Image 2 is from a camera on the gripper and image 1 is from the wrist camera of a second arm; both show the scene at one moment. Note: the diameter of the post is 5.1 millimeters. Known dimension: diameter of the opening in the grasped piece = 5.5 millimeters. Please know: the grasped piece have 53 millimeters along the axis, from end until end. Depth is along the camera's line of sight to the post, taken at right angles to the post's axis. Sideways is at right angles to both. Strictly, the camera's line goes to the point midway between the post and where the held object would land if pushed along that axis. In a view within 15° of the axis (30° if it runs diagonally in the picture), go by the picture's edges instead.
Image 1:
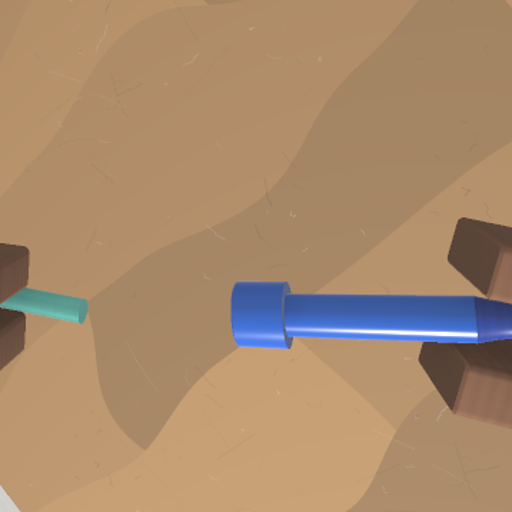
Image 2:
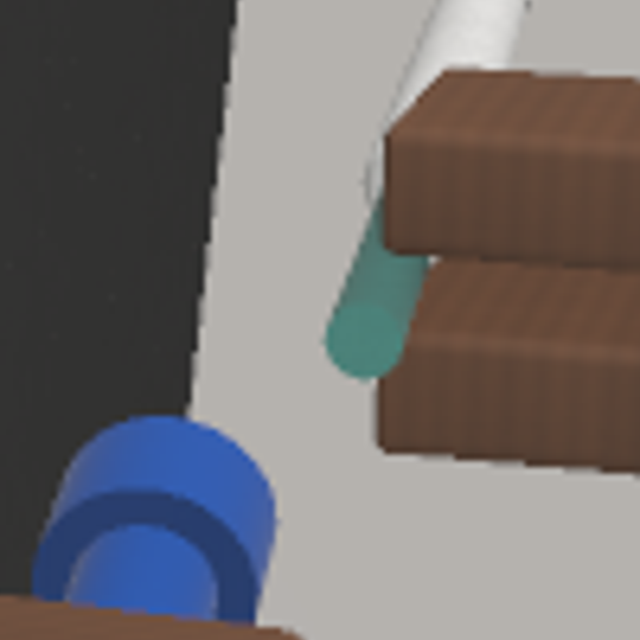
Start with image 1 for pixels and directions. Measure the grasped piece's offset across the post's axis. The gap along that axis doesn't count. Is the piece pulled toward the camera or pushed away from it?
pushed
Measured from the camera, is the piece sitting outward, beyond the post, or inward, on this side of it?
Outward
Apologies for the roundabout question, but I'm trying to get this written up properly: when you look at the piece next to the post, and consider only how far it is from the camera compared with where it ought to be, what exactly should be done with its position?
Move it closer to the camera
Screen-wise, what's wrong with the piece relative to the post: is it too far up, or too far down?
It's too far up on the screen.
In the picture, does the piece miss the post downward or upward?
It misses upward in the picture.
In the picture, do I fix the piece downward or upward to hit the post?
Fix it downward in the picture.
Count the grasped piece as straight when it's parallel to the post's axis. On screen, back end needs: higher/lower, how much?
Lower, 9°
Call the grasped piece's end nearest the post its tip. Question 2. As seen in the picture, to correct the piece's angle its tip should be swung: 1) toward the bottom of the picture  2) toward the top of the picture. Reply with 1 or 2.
2
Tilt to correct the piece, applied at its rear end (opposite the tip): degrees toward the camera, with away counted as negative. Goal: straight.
-3°
